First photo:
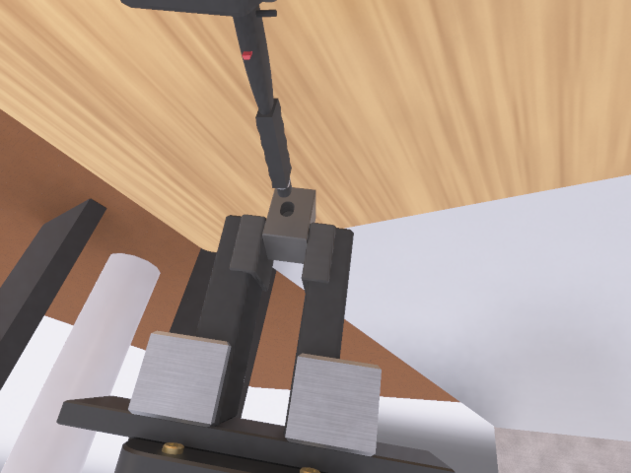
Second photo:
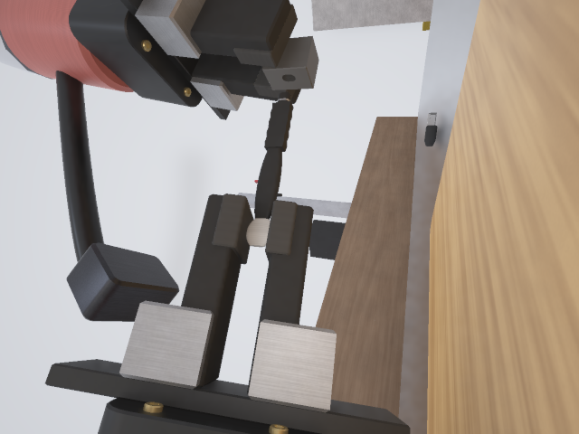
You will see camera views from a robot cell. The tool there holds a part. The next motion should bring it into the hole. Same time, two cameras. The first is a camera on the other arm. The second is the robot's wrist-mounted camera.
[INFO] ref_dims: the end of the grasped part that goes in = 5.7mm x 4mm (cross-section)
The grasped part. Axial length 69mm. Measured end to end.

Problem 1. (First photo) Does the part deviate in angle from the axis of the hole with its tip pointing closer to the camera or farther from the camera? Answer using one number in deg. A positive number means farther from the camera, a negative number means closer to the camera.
-5
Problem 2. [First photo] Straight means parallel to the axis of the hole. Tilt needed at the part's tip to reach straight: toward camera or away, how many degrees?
Away, 5°
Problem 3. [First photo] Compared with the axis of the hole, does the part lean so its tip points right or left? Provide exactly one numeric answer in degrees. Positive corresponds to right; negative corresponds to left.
4
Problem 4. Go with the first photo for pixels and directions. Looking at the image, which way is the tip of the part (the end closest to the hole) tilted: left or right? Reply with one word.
right
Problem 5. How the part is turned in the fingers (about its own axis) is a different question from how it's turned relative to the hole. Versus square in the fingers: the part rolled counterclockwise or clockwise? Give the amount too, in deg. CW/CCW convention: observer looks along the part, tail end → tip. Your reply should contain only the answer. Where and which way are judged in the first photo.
17° counterclockwise
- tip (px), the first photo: [285, 191]
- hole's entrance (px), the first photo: [287, 208]
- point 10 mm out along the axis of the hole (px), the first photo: [284, 188]
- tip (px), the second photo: [284, 95]
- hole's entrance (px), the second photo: [288, 78]
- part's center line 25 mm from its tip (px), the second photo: [276, 143]
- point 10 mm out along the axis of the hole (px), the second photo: [284, 97]
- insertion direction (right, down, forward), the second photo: [0.19, -0.95, 0.23]
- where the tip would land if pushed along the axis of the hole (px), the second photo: [288, 78]
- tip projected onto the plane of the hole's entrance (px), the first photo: [287, 209]
